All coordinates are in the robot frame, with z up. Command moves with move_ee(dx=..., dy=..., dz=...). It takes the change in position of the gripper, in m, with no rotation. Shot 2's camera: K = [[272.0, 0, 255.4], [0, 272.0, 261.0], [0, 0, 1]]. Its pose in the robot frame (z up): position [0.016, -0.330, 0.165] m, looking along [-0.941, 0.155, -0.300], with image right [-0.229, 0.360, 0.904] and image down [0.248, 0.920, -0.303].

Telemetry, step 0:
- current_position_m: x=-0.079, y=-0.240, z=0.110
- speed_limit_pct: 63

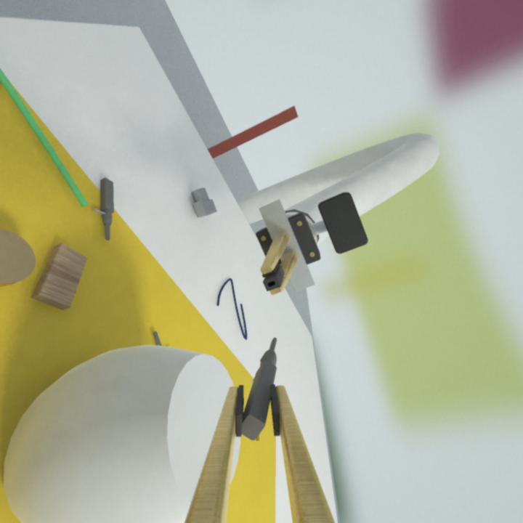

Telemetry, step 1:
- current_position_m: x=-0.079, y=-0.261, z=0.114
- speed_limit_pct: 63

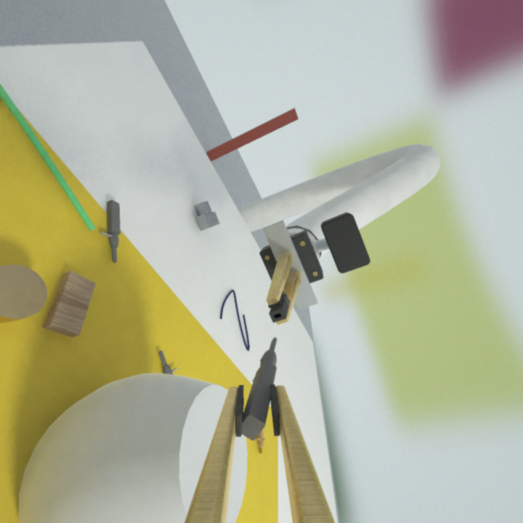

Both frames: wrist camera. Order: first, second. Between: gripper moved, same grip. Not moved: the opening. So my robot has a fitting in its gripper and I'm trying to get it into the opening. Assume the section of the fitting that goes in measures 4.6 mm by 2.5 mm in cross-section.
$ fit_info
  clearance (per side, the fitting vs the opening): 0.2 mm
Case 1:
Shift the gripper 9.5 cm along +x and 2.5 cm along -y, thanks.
move_ee(dx=0.095, dy=-0.025, dz=0.000)

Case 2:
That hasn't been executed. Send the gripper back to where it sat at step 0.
move_ee(dx=0.000, dy=0.021, dz=-0.004)

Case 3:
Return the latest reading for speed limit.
63%

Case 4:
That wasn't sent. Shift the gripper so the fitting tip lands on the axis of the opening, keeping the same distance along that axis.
move_ee(dx=0.000, dy=-0.009, dz=0.004)
